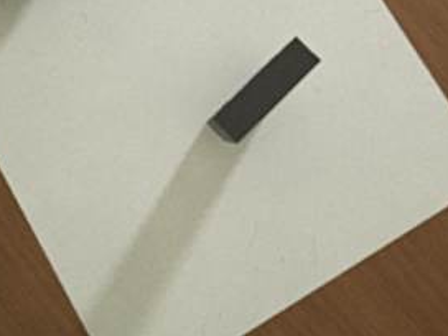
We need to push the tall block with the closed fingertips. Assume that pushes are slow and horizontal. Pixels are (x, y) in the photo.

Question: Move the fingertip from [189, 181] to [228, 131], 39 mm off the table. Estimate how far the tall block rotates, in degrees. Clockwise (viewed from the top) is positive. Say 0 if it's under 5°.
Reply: 0

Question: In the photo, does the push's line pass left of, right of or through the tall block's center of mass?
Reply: Through it

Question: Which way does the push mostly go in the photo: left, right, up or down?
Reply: up
